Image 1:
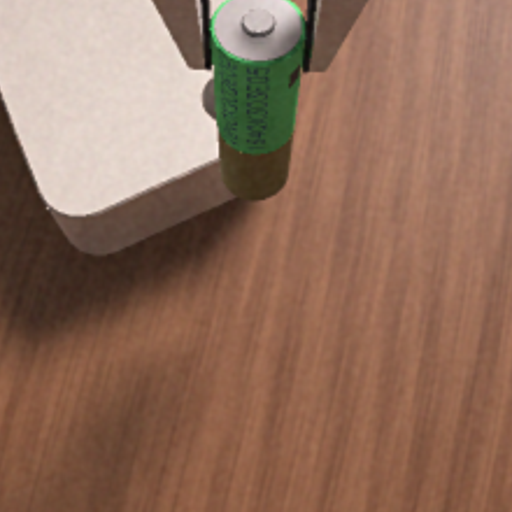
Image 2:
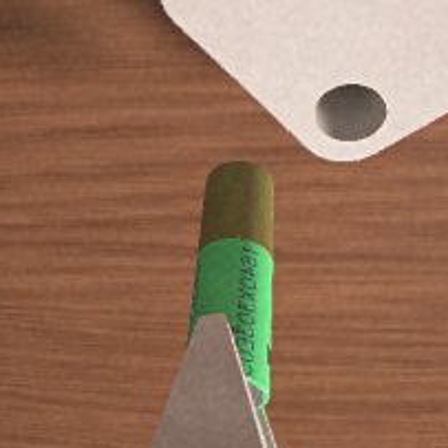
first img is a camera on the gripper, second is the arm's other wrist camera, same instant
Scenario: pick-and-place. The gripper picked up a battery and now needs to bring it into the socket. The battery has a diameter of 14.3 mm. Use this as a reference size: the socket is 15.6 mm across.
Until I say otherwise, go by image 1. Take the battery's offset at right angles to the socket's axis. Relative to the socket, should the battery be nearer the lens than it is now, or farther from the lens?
Farther
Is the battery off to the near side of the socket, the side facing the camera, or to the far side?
near
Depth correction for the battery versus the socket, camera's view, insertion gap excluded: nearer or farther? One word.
farther
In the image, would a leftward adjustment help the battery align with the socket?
Yes
